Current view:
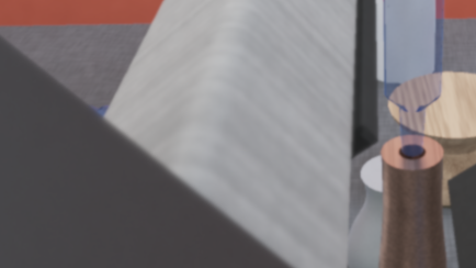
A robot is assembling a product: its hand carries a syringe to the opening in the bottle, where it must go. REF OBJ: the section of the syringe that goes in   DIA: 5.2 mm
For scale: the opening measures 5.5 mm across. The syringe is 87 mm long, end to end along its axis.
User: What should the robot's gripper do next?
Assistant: It's lined up and straight, so slide it straight in.

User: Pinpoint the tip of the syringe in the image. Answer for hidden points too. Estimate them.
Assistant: x=412, y=150

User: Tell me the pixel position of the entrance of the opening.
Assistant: x=412, y=151

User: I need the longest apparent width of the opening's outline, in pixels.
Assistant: 28 px

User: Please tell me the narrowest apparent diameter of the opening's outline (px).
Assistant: 15 px

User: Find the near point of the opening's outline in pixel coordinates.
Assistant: x=412, y=159

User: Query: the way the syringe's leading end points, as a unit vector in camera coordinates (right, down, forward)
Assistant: [0.02, 0.87, 0.50]

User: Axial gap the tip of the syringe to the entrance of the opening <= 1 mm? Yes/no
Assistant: Yes

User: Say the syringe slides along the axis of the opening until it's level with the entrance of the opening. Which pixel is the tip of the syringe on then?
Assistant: x=412, y=151

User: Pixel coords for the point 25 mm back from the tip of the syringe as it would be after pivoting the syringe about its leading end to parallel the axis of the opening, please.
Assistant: x=411, y=36
